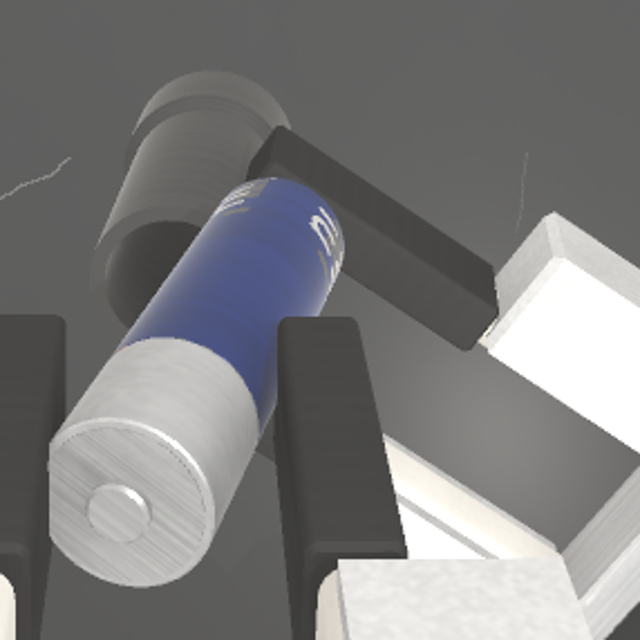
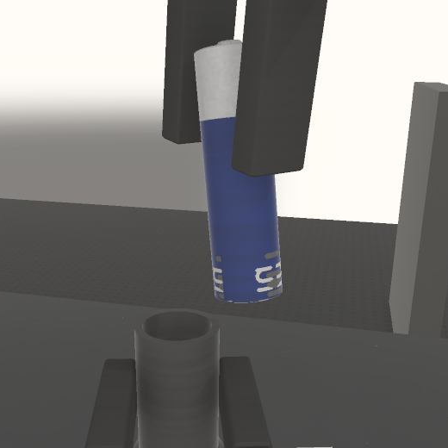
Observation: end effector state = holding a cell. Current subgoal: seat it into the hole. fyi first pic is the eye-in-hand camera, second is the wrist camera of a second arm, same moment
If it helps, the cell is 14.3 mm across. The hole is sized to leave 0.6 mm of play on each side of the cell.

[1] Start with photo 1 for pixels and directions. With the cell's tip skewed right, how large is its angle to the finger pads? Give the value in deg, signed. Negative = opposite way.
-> 17
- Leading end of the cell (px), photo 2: [248, 294]
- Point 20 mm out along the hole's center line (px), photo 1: [145, 373]
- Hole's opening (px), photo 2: [177, 325]
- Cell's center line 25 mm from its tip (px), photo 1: [213, 351]

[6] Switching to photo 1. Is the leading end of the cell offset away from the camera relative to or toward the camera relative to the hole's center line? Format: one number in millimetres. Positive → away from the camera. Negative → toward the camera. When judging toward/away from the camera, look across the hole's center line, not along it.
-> -12

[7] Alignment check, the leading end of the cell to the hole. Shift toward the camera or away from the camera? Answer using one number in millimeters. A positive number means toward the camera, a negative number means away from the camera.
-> -12
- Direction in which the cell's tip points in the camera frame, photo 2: [0.09, 0.98, 0.18]
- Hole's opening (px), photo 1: [172, 284]
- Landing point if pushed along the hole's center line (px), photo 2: [247, 333]
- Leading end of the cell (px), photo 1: [278, 240]
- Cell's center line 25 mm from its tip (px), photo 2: [239, 176]
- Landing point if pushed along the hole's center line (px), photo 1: [283, 205]

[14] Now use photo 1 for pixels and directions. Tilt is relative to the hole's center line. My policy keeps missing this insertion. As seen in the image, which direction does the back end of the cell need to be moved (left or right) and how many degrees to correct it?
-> Right, 9 degrees

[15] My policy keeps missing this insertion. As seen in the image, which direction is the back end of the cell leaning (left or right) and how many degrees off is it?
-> Left, 9 degrees
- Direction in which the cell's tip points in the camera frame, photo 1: [0.23, -0.27, 0.93]
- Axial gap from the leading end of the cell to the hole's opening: 9 mm

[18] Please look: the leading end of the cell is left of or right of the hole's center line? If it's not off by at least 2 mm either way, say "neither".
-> Right

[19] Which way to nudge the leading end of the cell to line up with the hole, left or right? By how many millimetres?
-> 10 mm left
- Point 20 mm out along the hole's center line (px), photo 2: [175, 239]
